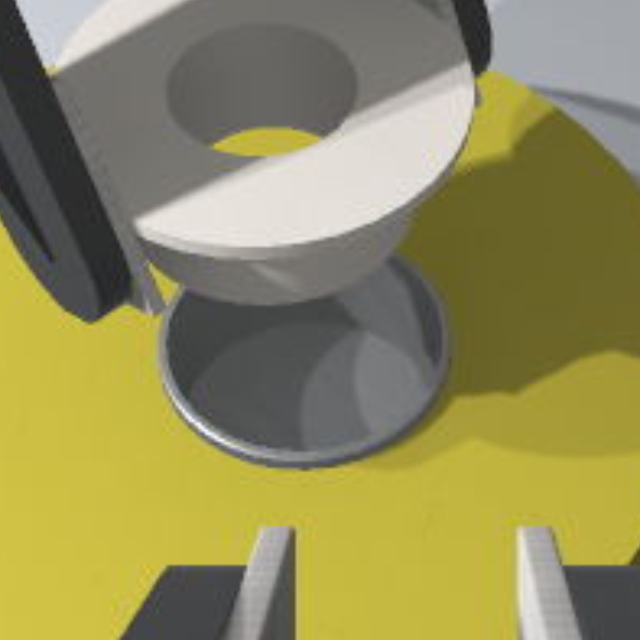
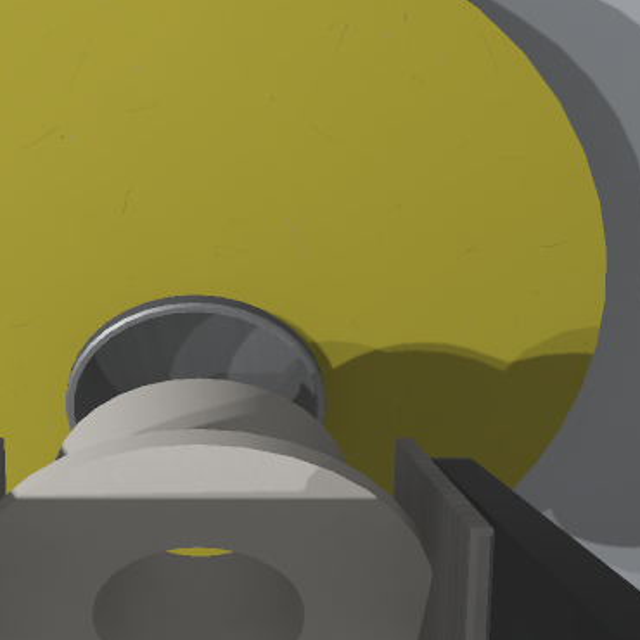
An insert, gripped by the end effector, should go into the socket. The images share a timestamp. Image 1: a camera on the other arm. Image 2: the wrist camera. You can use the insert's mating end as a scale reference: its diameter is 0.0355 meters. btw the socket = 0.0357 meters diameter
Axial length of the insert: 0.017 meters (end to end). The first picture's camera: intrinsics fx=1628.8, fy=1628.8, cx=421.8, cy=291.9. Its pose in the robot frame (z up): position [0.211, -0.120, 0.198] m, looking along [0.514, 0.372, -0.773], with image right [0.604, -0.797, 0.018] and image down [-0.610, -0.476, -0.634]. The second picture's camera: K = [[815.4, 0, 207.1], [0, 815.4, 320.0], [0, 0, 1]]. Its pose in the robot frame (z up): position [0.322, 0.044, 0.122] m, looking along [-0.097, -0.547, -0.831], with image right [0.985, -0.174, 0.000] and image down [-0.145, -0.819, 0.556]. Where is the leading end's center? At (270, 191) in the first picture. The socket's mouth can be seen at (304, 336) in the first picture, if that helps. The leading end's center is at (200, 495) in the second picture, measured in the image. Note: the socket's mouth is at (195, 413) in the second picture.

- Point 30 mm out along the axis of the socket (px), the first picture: (295, 176)
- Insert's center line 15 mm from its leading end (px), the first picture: (263, 101)
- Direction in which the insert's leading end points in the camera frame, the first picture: [-0.02, 0.63, 0.77]
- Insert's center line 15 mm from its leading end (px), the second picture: (198, 600)
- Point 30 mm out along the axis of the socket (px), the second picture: (192, 582)
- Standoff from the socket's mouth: 22.2 mm
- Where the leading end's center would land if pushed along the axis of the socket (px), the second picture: (201, 381)
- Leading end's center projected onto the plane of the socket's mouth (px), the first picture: (279, 306)

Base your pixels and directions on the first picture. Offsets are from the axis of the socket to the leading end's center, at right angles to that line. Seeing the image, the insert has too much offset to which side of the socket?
The left

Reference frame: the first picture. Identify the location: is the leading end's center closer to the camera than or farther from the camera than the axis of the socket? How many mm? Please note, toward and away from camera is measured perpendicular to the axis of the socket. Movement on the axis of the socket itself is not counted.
Farther, 5.3 mm

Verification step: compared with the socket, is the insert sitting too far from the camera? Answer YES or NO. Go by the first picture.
YES
